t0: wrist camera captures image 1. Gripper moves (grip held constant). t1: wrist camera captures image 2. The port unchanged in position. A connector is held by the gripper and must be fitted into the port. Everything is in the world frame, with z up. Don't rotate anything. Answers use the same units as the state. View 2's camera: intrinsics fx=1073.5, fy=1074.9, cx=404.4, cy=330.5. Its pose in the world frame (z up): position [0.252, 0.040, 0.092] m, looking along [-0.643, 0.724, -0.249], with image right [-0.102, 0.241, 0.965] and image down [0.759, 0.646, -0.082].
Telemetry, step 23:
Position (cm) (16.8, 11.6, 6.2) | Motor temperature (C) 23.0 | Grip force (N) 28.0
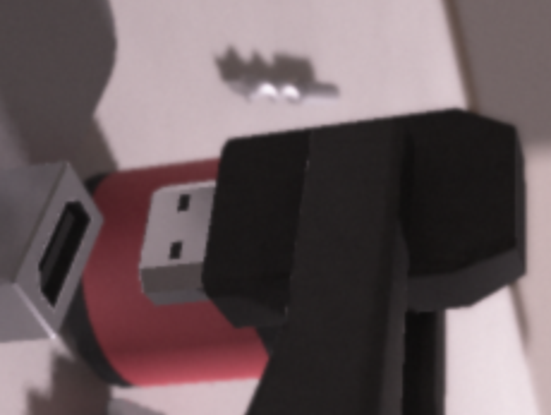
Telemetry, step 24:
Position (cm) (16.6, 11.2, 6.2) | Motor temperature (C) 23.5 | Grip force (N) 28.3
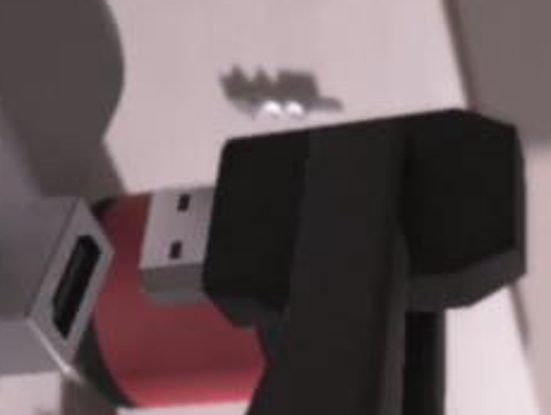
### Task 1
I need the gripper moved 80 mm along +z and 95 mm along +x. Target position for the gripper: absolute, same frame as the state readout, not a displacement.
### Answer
(26.1, 11.2, 14.2)

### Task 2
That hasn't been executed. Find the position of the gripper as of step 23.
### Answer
(16.8, 11.6, 6.2)
